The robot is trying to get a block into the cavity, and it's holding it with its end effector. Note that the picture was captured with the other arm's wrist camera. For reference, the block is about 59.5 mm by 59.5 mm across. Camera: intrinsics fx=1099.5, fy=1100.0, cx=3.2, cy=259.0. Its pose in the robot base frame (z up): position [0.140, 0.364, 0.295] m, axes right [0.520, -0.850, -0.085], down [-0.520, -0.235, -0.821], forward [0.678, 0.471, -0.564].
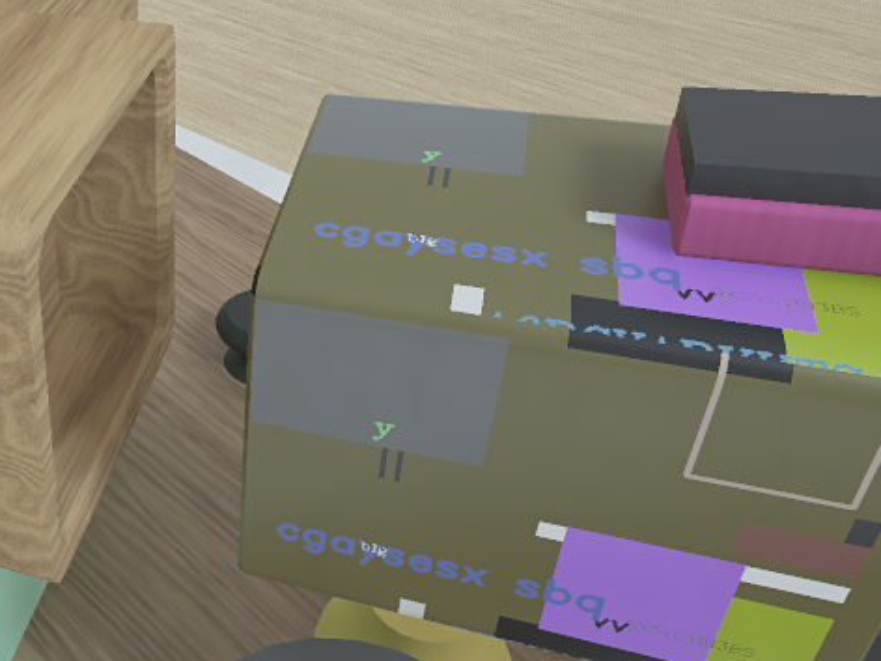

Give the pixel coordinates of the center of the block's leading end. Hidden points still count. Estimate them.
(282, 326)
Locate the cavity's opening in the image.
(117, 295)
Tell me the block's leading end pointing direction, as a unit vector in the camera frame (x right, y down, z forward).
[-0.92, -0.15, 0.37]
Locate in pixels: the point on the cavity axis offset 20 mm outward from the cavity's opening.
(230, 315)
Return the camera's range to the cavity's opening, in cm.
19.3 cm
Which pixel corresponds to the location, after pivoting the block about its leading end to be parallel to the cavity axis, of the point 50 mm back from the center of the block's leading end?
(623, 386)
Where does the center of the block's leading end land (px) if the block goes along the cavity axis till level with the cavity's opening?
(116, 297)
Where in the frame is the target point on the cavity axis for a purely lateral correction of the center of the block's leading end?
(283, 324)
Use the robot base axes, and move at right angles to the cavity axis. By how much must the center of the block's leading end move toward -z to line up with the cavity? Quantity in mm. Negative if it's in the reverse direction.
0
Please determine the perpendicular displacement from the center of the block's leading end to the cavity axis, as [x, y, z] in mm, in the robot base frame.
[0.4, 0.1, 0.0]
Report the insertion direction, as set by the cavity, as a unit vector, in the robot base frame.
[-0.15, 0.99, 0.00]
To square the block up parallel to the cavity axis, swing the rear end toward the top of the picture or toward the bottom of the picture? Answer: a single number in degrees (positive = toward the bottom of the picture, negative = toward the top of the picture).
0
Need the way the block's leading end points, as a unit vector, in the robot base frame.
[-0.15, 0.99, -0.01]
